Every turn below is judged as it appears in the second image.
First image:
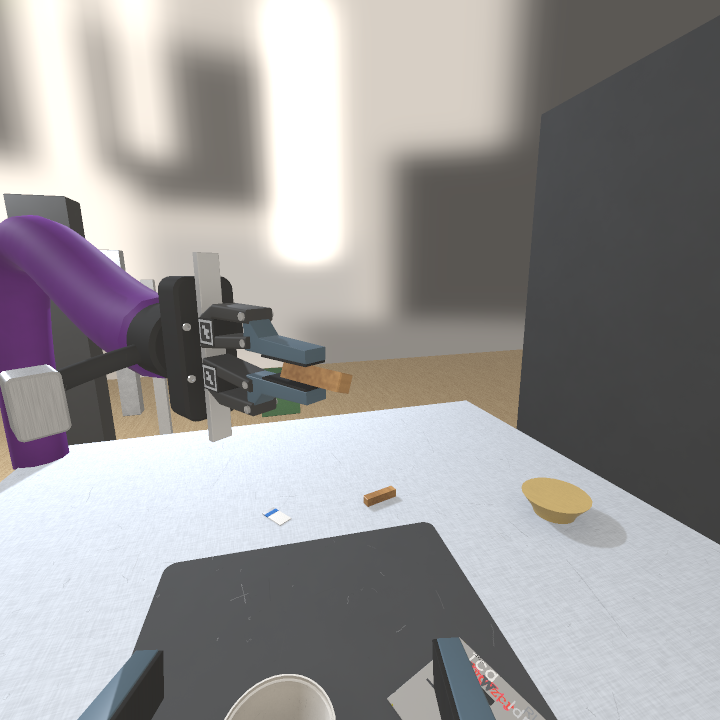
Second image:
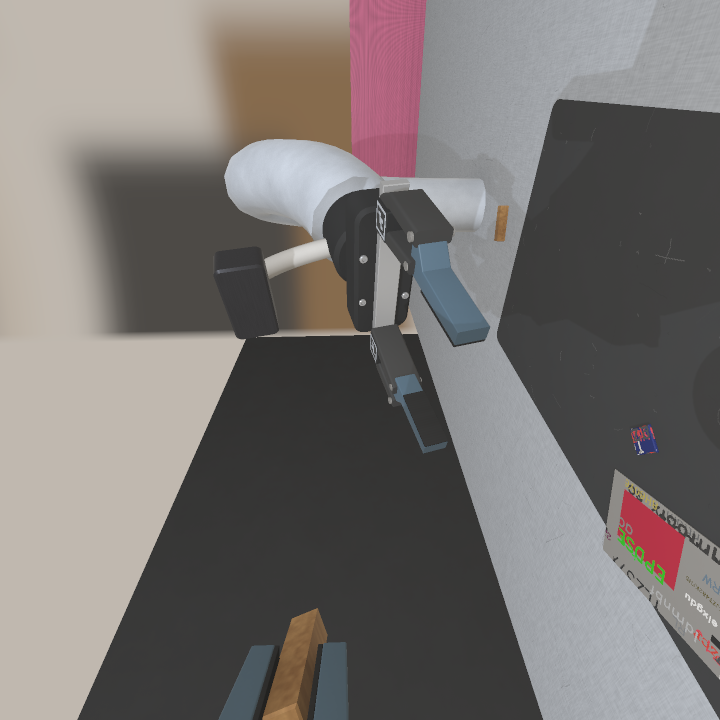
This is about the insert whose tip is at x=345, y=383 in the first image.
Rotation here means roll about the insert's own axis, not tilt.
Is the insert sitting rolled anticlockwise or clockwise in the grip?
anticlockwise
